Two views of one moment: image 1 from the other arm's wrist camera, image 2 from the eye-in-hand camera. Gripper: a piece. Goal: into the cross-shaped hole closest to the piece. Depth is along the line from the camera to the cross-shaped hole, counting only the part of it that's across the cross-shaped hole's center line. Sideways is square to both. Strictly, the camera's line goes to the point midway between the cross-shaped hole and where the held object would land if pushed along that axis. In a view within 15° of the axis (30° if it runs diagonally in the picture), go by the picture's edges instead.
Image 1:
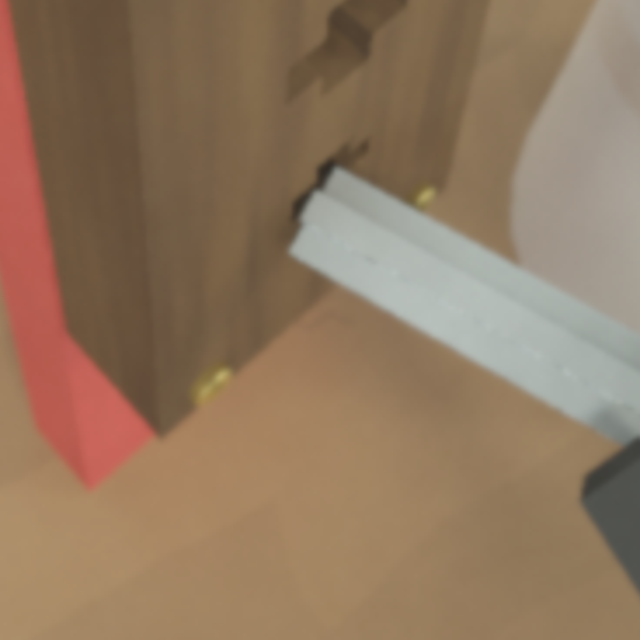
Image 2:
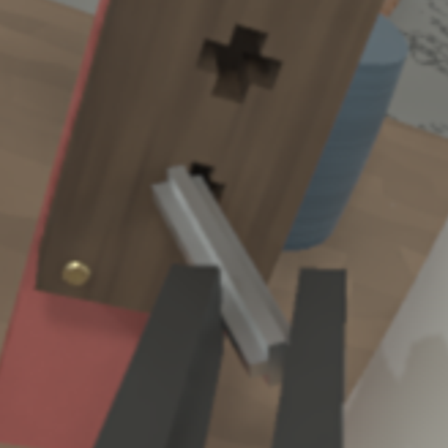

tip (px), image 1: x=315, y=211
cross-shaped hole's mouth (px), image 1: x=332, y=177
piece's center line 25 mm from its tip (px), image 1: x=599, y=372
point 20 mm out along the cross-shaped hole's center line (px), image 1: x=515, y=354
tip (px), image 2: x=176, y=187
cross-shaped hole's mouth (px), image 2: x=195, y=188
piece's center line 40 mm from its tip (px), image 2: x=267, y=346
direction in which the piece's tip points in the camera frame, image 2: [-0.44, -0.60, 0.67]
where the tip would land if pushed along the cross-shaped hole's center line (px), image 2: x=176, y=183
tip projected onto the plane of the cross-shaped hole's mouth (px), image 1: x=304, y=201

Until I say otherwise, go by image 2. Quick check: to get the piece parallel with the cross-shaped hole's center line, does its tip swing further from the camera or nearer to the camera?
further

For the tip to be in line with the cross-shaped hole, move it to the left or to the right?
right

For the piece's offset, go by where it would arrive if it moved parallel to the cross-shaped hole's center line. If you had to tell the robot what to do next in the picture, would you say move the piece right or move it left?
I'd say move it right.

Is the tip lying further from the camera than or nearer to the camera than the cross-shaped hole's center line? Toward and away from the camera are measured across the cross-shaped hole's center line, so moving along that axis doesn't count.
nearer

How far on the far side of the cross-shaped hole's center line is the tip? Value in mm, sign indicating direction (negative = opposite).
-1.1

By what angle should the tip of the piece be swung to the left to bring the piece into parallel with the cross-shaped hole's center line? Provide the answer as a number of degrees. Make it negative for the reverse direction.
-15

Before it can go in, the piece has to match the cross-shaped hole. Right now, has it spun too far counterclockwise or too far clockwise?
counterclockwise

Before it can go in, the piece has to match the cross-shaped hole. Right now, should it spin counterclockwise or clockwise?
clockwise

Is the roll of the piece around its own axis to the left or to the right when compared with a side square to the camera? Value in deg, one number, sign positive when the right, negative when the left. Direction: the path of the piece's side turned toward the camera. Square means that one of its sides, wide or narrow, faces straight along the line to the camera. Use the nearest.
21

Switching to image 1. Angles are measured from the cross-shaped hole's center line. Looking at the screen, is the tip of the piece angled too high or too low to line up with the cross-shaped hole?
Too low

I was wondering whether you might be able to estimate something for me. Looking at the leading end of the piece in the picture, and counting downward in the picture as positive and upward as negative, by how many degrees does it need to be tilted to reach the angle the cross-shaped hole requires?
-15°

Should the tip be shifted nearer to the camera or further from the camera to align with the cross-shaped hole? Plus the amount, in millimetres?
further, 1.1 mm

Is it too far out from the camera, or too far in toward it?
Too far in toward the camera, 1.1 mm.
